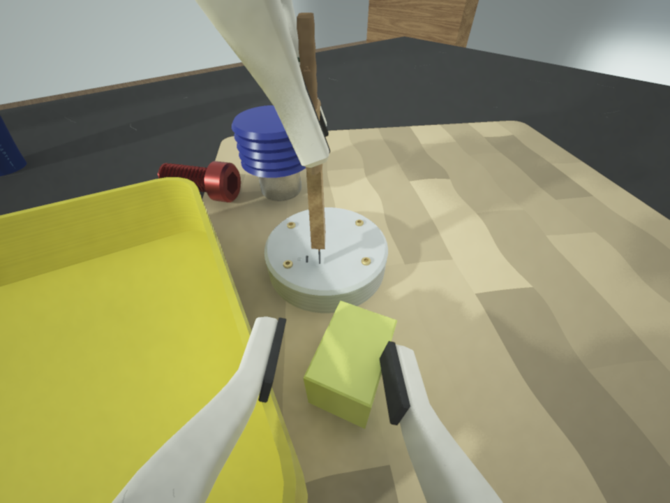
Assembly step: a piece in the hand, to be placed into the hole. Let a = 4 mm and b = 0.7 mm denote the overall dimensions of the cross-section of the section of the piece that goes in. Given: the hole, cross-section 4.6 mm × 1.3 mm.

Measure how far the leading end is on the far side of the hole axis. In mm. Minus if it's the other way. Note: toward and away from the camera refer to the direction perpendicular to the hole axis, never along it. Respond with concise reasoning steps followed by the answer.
Leading end at (319, 260), hole at (306, 259)
Gap along the axis ≈ 1.4 mm
Pushed straight in, it lands at (320, 263)
Its miss has a component of 5.1 px nearer to the camera
Scale that way ≈ 1.62 px/mm
Offset = 5.1 / 1.62 = 3.1 mm
Answer: -3.1

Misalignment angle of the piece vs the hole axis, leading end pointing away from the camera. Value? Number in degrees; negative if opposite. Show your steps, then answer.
Leading end at (319, 260)
50 mm back along its center line: (313, 159)
If it were straight, that would be at (313, 156)
The difference has a component of 2.5 px nearer to the camera
At about 1.51 px/mm, that's 2.5 / 1.51 = 1.7 mm
Its upper end leans asin(1.7 / 50) = 2° that way, so its leading end points further from the camera
Answer: 2
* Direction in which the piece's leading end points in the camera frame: [0.00, 0.67, 0.74]
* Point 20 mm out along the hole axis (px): (303, 225)
